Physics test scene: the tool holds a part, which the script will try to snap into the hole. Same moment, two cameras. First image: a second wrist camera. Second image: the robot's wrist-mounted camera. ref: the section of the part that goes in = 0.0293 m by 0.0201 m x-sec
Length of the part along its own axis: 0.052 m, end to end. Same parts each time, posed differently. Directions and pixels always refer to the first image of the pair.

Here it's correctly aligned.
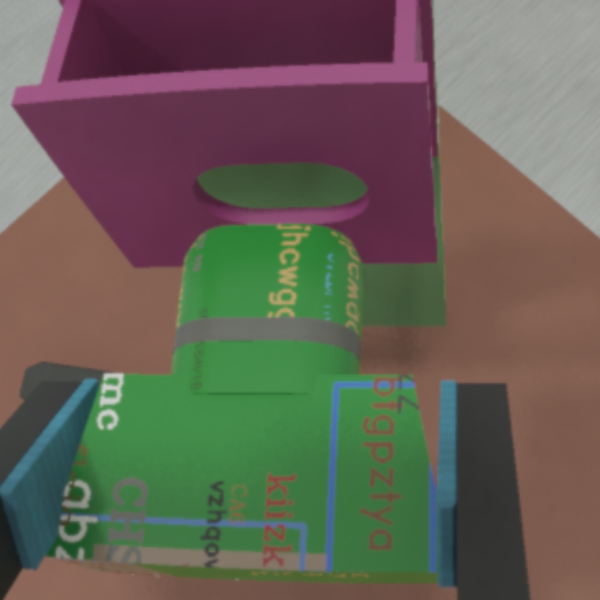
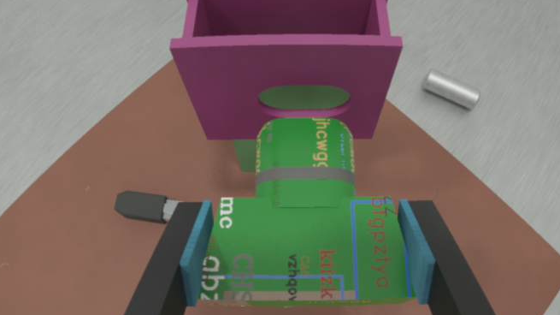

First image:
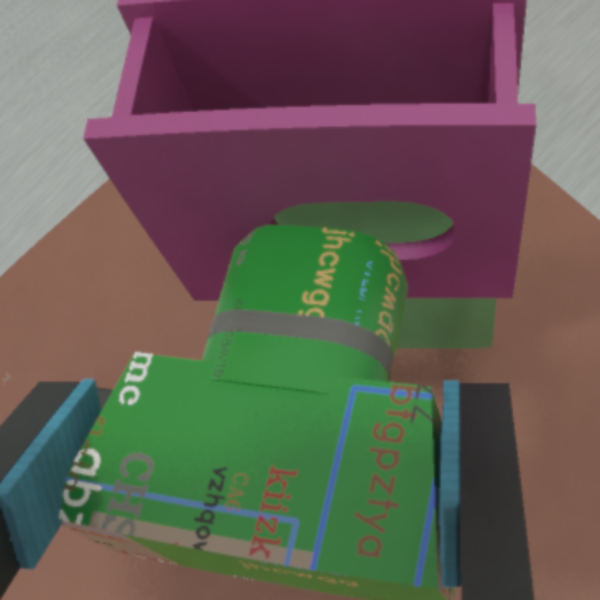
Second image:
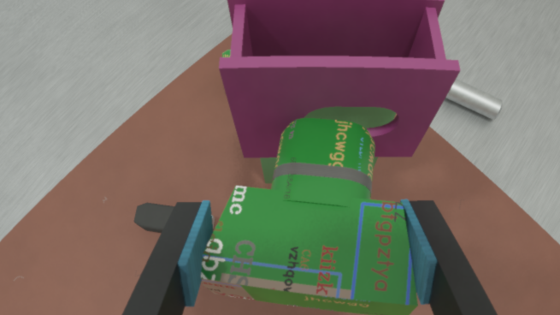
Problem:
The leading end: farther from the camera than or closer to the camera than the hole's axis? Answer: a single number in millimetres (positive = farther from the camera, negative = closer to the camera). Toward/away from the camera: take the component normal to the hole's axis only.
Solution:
+4.4
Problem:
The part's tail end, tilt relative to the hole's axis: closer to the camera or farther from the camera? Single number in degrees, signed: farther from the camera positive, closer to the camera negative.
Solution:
-3
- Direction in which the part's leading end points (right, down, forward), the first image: [0.15, -0.89, 0.43]

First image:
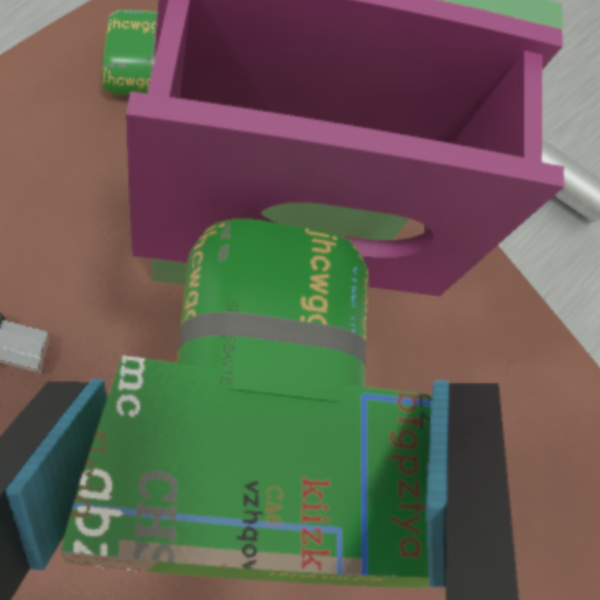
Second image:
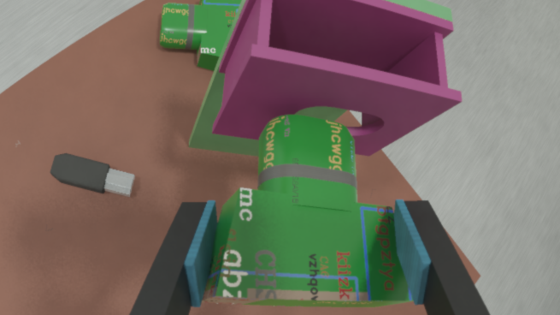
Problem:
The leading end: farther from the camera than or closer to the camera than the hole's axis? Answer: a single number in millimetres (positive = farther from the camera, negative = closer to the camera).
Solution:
-1.7
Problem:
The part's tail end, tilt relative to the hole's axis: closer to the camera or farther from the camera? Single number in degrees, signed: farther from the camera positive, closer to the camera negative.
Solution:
-6
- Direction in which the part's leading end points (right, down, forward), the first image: [-0.01, -0.94, 0.35]

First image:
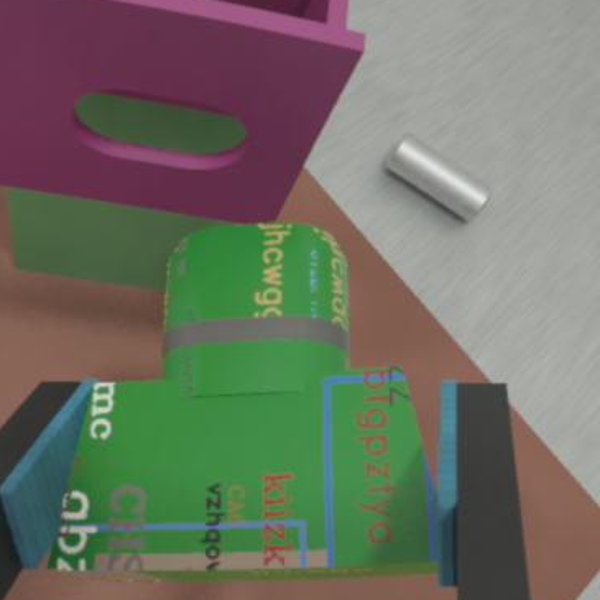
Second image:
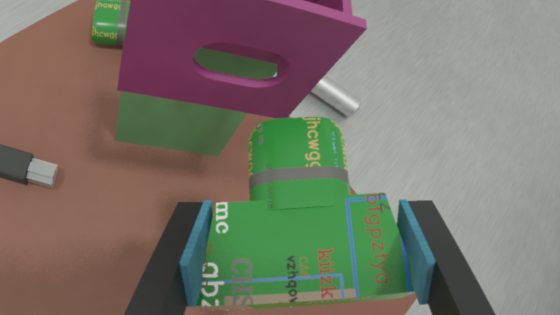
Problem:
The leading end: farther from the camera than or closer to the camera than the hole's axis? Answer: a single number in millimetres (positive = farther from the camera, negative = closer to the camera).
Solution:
+5.6
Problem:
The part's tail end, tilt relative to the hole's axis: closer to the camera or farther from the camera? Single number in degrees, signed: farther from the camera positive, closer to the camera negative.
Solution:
0
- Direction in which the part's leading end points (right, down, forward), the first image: [-0.07, -0.94, 0.34]

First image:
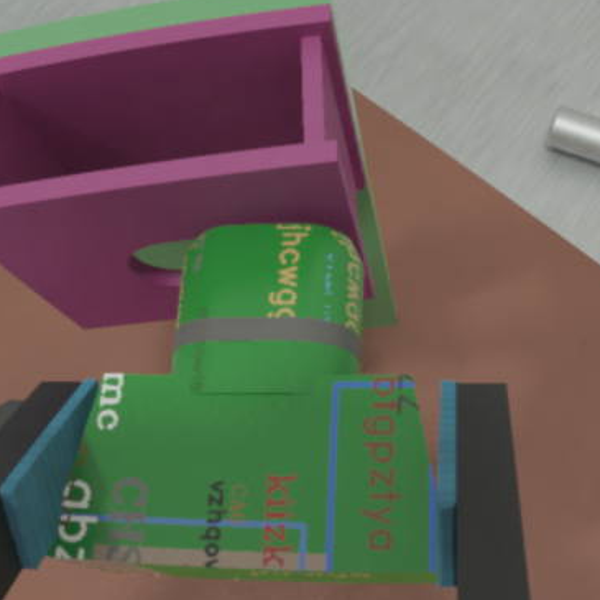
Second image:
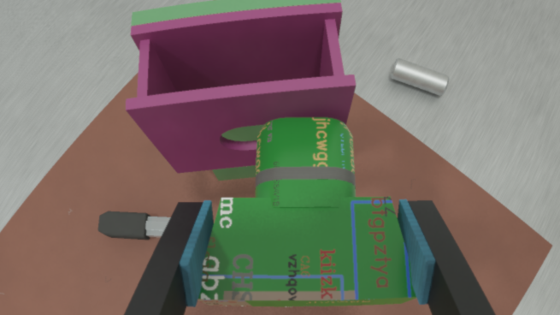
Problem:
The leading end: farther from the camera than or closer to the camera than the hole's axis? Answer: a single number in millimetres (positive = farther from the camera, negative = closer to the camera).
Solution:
-8.9
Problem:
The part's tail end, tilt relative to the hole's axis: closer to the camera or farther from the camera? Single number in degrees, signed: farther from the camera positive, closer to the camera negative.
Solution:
-2
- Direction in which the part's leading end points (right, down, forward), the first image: [-0.01, -0.94, 0.35]
